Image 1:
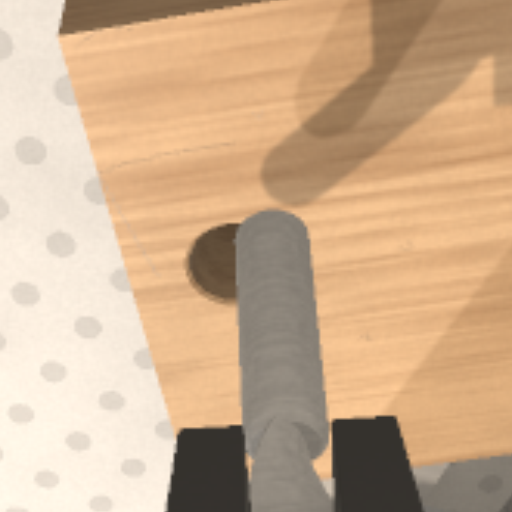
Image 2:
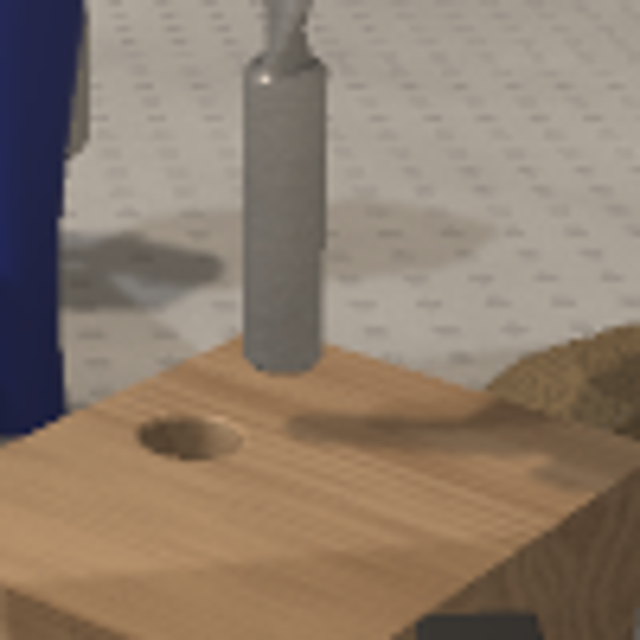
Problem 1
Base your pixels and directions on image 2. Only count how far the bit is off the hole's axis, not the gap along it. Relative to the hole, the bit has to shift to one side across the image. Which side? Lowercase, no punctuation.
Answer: left
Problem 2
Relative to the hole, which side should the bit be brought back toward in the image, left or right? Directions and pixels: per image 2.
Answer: Left
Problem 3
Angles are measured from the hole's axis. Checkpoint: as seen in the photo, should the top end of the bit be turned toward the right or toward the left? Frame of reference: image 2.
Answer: right
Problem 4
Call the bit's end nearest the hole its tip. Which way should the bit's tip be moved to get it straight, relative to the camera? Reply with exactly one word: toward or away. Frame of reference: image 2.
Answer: toward
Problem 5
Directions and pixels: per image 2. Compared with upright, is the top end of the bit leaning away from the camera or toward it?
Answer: toward
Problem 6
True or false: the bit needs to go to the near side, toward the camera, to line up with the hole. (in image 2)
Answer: True
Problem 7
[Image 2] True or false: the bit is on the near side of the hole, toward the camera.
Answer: False
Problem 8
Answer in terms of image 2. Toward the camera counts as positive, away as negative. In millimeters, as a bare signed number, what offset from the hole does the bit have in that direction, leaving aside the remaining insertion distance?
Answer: -3.4
